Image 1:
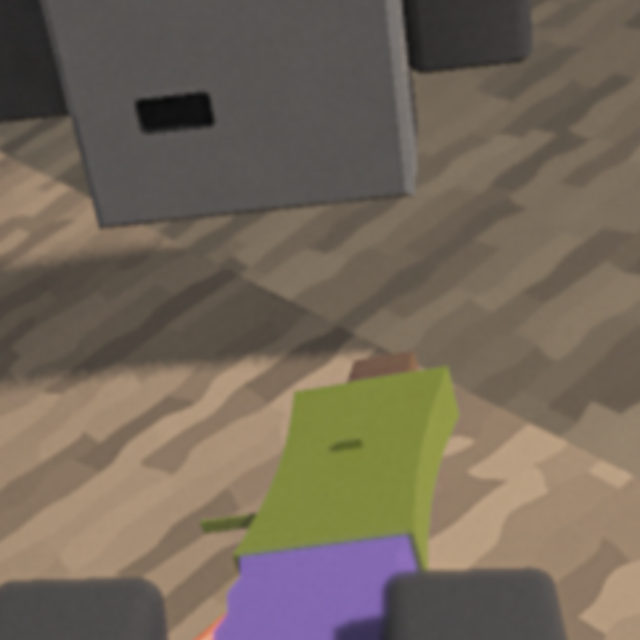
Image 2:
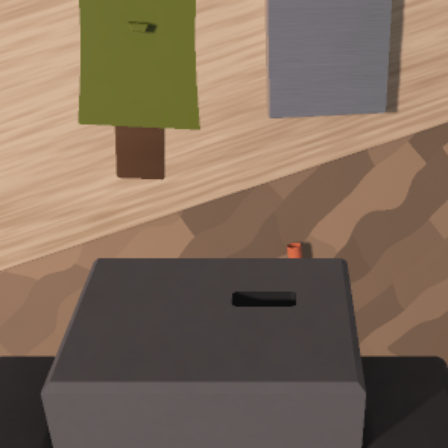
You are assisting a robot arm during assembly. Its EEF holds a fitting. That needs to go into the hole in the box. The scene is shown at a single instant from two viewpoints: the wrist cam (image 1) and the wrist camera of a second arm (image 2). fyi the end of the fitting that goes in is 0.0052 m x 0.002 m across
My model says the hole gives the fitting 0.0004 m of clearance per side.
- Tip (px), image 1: [386, 365]
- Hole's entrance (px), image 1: [174, 113]
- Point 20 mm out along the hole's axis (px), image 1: [128, 225]
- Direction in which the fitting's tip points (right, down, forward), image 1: [0.16, -0.63, 0.76]
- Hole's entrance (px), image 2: [264, 298]
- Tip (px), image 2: [140, 175]
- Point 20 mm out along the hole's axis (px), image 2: [260, 68]
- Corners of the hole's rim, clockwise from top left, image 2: [232, 291], [296, 291], [296, 306], [231, 306]
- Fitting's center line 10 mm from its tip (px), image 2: [139, 81]
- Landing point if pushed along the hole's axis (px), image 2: [144, 205]
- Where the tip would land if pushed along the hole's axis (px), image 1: [387, 344]
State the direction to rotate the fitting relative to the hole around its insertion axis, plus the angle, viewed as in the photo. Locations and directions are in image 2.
clockwise, 8°
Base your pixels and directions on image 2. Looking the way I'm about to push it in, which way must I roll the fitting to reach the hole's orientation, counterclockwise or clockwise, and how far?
Clockwise, 8°.
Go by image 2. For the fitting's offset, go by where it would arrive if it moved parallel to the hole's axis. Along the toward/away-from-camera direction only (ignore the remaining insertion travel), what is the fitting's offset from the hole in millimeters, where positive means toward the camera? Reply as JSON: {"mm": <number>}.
{"mm": -22}
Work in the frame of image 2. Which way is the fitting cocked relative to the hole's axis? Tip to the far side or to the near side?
Far side
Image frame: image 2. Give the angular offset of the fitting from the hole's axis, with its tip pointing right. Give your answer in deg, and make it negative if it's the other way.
-5
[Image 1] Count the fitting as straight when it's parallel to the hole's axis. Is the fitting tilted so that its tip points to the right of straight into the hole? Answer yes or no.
yes
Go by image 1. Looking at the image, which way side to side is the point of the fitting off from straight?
Right
